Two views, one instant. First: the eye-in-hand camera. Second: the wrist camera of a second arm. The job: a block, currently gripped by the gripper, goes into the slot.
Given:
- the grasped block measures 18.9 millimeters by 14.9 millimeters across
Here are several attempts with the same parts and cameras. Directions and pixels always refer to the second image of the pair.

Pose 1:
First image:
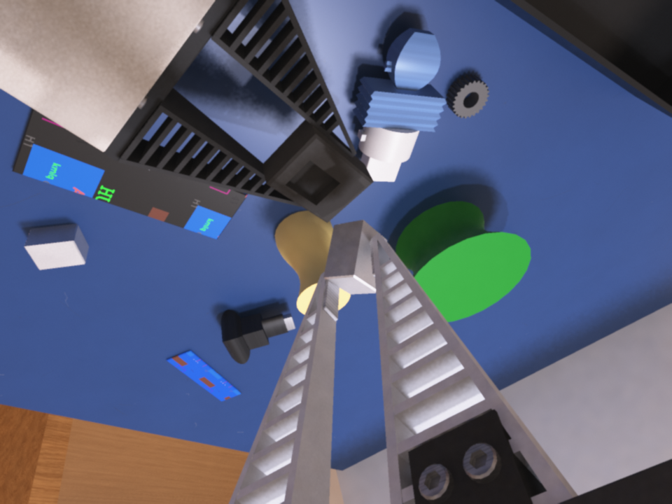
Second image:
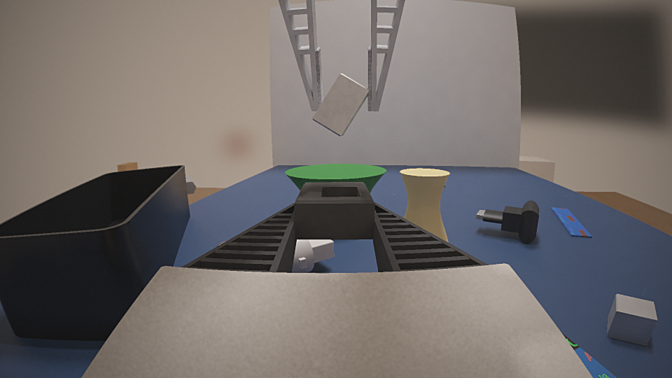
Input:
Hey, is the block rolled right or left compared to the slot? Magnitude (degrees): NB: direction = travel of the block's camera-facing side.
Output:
Left, 5 degrees

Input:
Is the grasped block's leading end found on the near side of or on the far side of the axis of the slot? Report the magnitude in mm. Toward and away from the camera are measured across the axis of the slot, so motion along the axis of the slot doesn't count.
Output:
Far side, 15.8 mm

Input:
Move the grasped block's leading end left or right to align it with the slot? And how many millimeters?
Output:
Right, 5.3 mm

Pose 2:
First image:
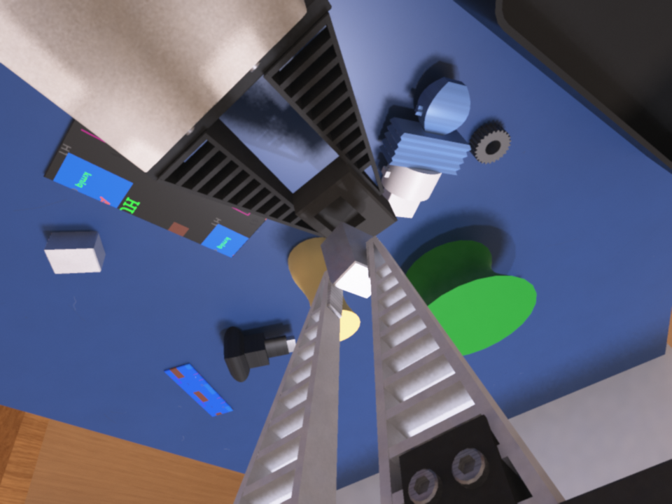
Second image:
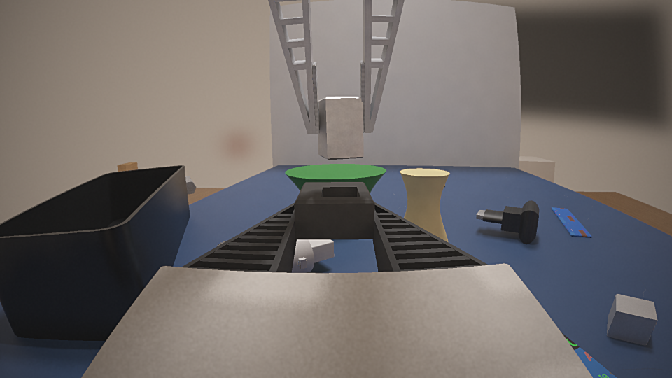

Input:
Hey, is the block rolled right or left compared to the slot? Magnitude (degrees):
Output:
Right, 13 degrees

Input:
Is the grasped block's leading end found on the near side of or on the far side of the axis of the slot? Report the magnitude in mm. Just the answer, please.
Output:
Near side, 0.1 mm

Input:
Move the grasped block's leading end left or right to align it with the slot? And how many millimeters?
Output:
Right, 0.1 mm

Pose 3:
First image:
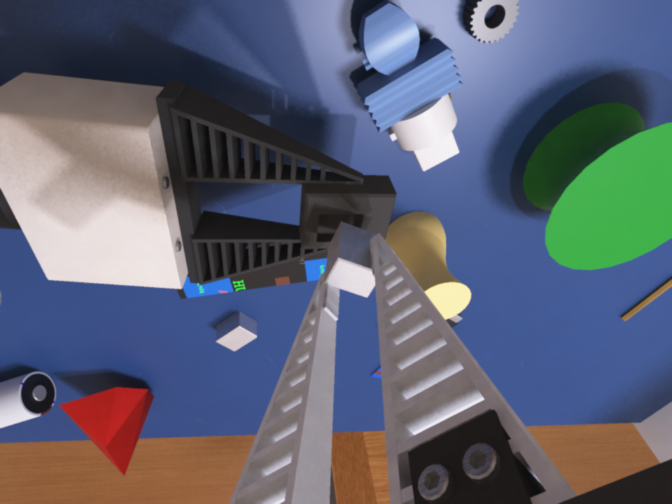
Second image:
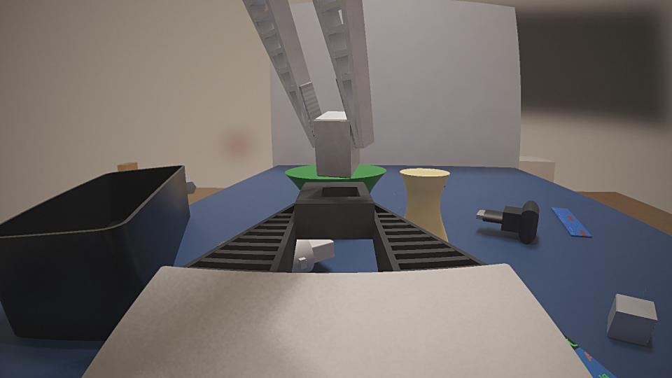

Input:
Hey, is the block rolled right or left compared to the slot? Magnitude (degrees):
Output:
Left, 16 degrees

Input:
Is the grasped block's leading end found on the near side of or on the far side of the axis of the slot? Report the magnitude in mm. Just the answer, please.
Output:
Far side, 5.3 mm

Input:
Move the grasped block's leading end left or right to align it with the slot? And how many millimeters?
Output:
Right, 0.3 mm

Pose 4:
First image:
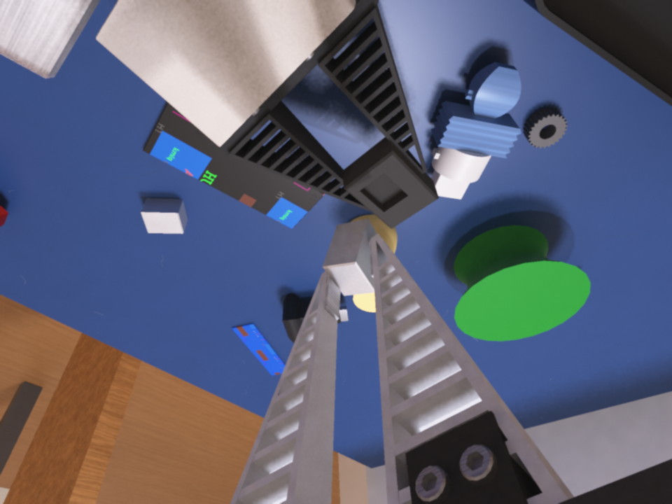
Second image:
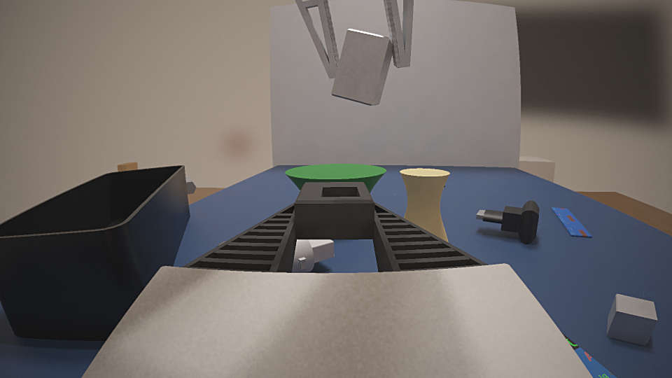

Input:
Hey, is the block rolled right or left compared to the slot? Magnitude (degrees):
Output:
Left, 15 degrees

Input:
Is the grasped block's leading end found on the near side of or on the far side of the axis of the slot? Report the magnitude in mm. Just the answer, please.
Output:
Near side, 14.5 mm

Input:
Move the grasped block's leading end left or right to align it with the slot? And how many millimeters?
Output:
Left, 6.5 mm
